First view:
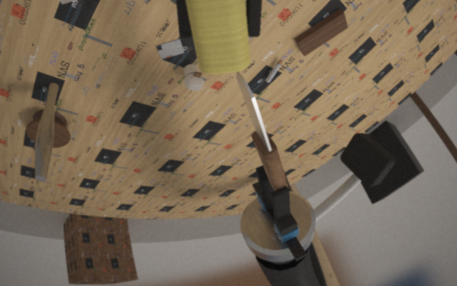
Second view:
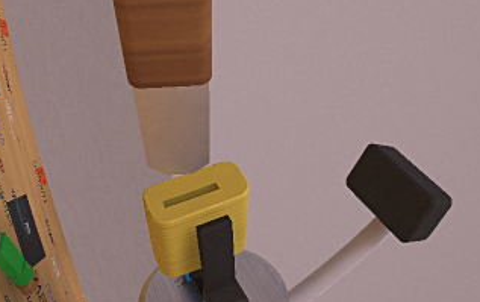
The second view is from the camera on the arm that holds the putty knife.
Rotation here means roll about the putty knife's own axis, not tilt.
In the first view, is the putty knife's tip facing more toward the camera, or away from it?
toward
